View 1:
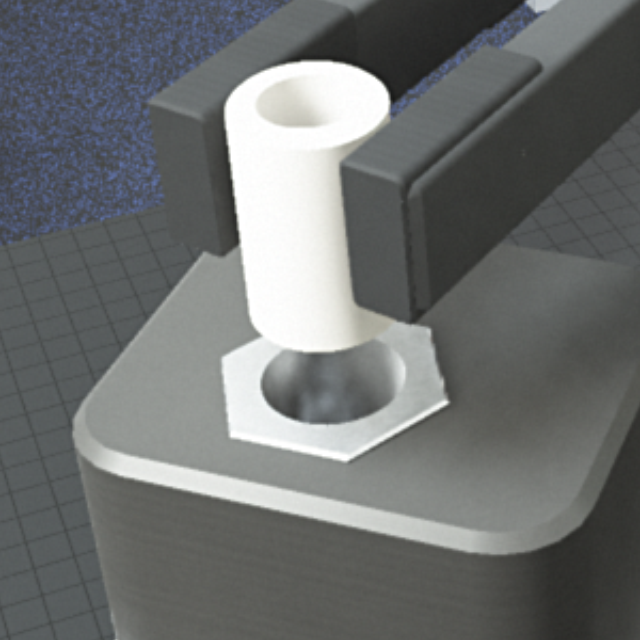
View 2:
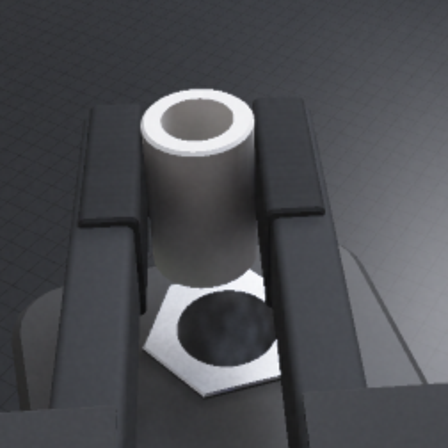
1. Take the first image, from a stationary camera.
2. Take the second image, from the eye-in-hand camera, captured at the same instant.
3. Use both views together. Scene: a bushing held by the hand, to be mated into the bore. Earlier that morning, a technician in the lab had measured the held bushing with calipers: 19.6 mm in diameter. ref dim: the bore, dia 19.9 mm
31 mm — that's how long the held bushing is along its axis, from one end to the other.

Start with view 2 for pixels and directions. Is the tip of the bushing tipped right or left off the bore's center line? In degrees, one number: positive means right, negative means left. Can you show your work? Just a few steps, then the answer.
Tip at [205, 251]
30 mm back along its center line: [197, 122]
If it were straight, that would be at [200, 122]
The difference has a component of 2.8 px left
At about 5.78 px/mm, that's 2.8 / 5.78 = 0.5 mm
Its upper end leans asin(0.5 / 30) = 1° that way, so its tip points right
Answer: 1
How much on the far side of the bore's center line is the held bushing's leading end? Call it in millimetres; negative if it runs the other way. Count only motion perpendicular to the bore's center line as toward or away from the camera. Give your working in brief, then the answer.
View 2: tip at [205, 251], bore at [227, 326]
View 1: tip at [326, 304], bore at [332, 377]
Let g be the gap along the axis, d the offset away from view 2's camera, and s the offset to the right in view 2
s ≈ -3.8 mm
In view 2 it looks 14.1 mm out along the axis: 0.68 g + 0.73 d + 0.01 s = 14.1
In view 1 it looks 9.6 mm out along the axis: 0.78 g - 0.47 d + 0.41 s = 9.6
Solving: g = 16.6 mm, d = 3.9 mm
Answer: 3.9
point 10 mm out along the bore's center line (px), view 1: [326, 319]
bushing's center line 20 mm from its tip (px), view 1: [314, 175]
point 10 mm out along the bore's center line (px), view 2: [226, 289]
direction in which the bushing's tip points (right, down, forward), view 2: [0.01, 0.84, 0.54]
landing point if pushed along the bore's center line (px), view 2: [208, 313]
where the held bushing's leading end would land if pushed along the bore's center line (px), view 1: [338, 402]
